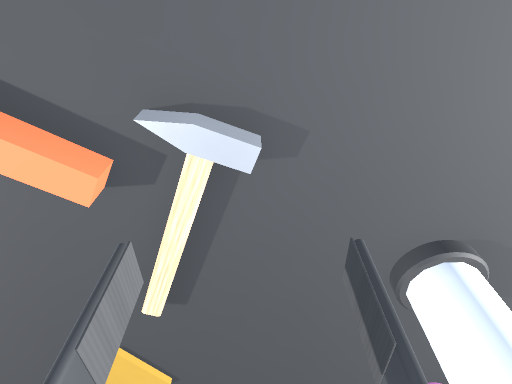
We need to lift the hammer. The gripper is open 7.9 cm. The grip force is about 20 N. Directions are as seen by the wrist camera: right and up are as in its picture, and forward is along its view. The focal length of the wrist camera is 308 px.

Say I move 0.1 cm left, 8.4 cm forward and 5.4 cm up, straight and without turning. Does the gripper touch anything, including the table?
No

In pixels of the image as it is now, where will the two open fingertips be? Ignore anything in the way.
[185, 150] and [307, 148]

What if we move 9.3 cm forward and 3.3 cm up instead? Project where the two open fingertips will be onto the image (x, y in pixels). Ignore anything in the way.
[190, 182] and [306, 180]

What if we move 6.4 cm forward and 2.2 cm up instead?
[179, 200] and [314, 197]

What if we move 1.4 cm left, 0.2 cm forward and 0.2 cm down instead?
[102, 266] and [307, 262]
